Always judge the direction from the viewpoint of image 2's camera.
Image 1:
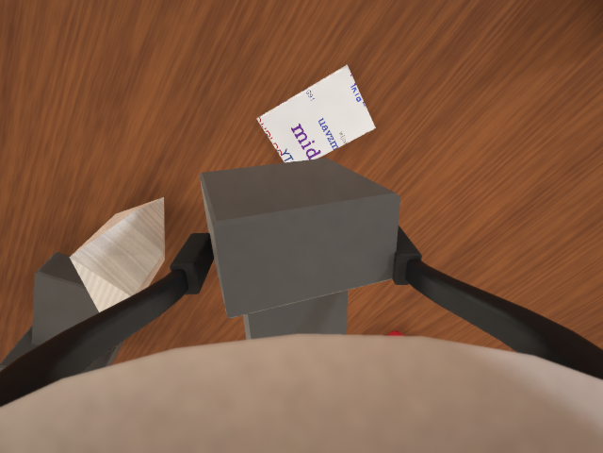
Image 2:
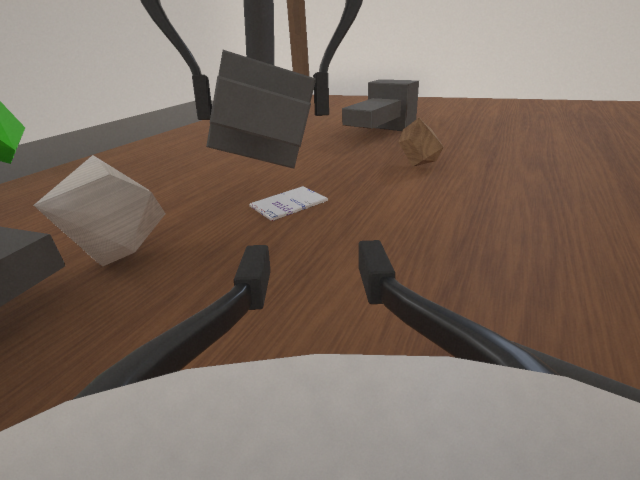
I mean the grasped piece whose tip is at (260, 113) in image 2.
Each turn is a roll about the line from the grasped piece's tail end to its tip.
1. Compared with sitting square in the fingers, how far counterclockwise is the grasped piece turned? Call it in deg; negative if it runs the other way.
-17
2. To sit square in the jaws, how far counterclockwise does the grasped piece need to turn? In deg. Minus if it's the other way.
17
